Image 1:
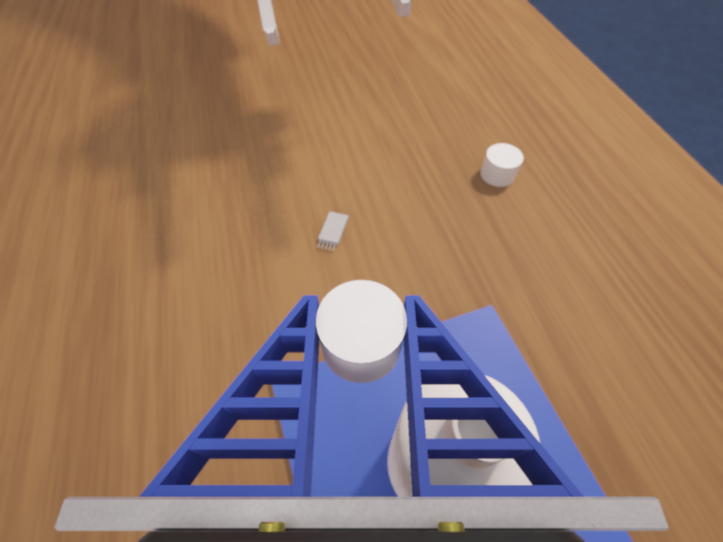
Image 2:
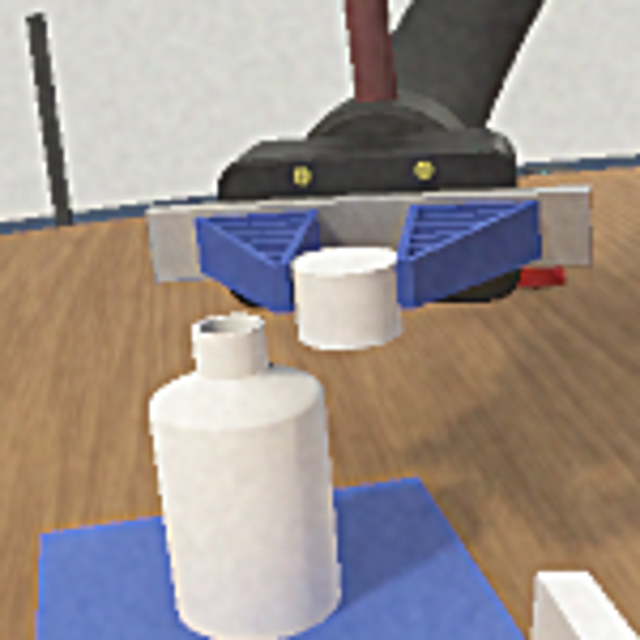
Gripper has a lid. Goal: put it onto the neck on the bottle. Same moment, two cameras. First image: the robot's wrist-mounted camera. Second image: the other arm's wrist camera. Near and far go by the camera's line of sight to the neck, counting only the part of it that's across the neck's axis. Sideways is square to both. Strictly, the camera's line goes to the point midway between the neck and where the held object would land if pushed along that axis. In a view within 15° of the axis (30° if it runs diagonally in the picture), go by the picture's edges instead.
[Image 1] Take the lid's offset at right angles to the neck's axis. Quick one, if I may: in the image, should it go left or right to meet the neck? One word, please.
right

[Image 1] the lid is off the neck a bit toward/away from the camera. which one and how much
away, 5.2 mm
